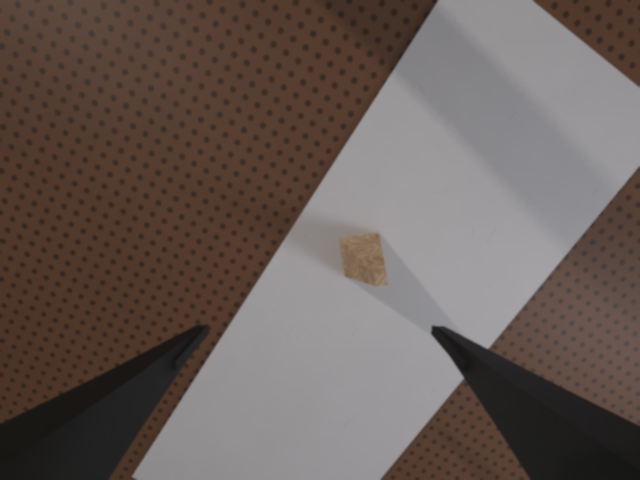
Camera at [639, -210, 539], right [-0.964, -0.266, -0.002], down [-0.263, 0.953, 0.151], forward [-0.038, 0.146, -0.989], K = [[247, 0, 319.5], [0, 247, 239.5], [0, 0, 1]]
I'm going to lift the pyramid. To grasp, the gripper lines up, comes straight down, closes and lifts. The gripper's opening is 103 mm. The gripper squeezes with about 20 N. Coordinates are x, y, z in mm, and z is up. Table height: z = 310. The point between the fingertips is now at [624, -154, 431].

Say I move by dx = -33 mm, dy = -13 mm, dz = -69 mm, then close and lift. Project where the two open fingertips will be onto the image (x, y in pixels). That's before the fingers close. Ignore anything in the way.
[299, 276] and [438, 277]

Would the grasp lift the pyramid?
Yes
